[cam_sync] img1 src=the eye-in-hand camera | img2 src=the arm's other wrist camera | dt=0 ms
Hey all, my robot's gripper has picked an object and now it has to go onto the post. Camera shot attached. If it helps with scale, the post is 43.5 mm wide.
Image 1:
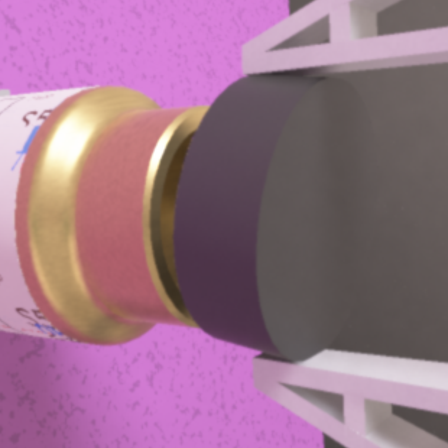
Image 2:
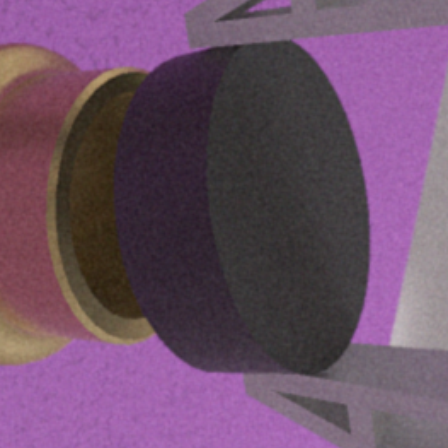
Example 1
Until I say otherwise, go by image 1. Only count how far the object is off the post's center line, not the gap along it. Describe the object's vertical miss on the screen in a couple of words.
Too far up
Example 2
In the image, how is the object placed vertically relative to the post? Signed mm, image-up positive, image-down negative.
+1.7 mm
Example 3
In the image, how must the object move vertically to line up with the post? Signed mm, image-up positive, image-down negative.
-1.7 mm
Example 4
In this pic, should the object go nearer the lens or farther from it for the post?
Farther
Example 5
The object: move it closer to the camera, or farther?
Farther
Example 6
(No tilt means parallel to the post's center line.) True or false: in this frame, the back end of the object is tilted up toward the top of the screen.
False
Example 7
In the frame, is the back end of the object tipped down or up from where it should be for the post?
down
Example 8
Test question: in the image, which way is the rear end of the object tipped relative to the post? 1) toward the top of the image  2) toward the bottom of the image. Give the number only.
2
